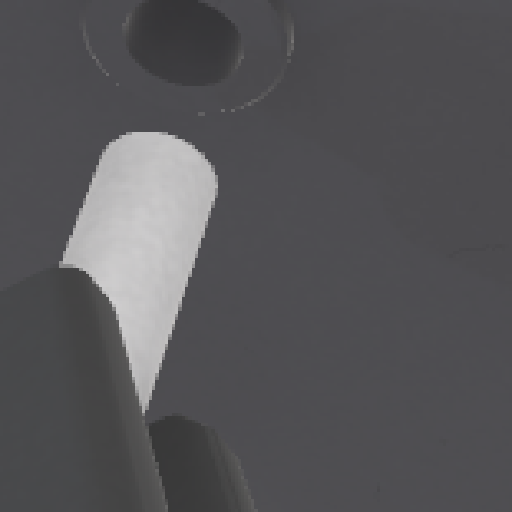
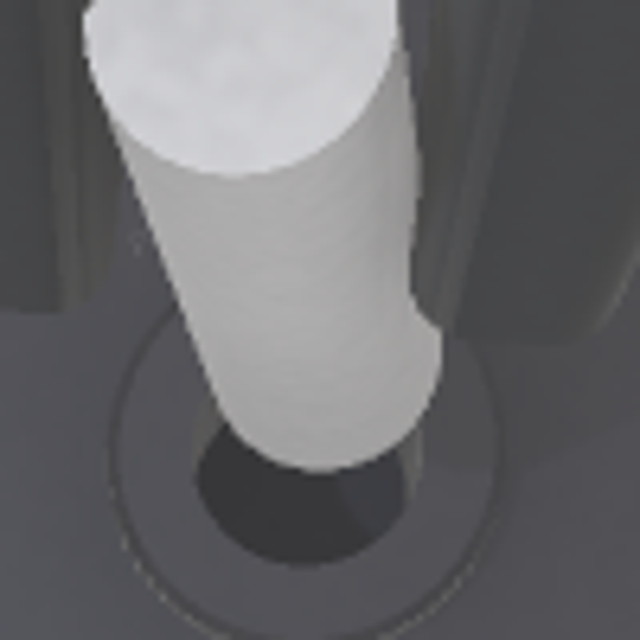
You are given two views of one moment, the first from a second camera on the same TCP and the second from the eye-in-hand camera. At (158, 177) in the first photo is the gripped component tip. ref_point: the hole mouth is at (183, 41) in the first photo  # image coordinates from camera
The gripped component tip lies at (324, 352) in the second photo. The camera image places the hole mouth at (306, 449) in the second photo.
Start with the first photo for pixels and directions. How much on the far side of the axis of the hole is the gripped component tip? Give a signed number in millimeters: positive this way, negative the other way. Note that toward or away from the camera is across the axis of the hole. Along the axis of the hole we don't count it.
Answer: -1
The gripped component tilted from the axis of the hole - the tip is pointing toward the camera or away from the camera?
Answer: Away
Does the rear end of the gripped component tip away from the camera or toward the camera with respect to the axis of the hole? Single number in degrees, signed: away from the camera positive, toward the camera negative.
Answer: -4
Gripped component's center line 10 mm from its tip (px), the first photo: (115, 297)
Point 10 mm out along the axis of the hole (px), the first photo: (147, 158)
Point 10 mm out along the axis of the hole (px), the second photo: (313, 397)
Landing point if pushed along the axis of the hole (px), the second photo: (315, 416)
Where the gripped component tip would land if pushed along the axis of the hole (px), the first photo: (199, 40)
